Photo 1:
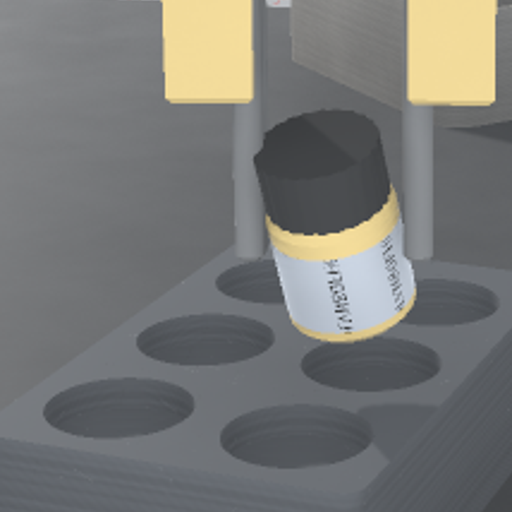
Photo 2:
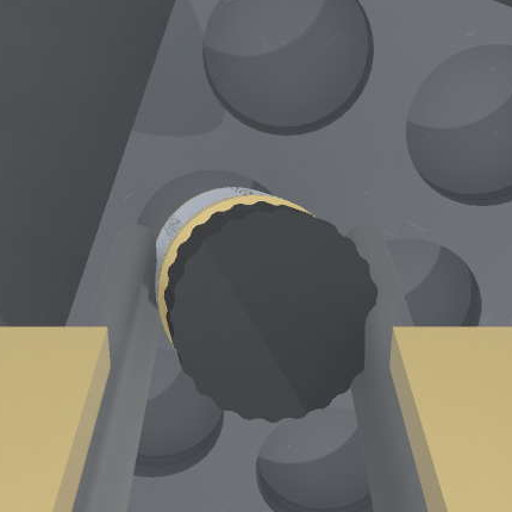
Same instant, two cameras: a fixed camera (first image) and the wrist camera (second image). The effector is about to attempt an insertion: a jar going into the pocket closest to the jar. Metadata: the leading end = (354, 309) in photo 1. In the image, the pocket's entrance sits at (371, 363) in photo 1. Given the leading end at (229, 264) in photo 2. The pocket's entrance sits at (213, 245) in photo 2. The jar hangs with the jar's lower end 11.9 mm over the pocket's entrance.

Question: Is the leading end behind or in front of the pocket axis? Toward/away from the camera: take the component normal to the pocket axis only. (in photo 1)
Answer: In front

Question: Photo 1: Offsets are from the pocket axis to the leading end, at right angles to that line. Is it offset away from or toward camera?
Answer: Toward

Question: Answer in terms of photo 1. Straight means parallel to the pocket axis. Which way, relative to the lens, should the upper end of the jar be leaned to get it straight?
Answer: Away from the lens

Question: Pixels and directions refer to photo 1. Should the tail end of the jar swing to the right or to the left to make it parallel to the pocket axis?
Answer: Right

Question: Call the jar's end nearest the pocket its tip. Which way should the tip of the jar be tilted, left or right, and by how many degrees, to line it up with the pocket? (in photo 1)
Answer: Left, 10.0 degrees

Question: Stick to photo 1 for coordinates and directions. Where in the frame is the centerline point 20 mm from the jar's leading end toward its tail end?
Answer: (334, 223)

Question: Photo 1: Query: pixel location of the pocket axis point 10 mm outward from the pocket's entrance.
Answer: (371, 315)

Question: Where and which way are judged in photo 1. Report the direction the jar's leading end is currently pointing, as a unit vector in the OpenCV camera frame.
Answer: [0.13, 0.79, 0.60]

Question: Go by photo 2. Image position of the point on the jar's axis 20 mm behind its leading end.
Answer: (250, 287)

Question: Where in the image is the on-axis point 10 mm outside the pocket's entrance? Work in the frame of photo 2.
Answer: (211, 270)

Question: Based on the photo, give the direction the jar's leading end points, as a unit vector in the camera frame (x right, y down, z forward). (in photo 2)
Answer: [-0.16, -0.01, 0.99]

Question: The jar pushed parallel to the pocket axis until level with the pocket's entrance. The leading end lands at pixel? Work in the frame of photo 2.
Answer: (231, 235)

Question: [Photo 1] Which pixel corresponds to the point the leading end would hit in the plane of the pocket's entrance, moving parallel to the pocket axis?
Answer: (355, 366)
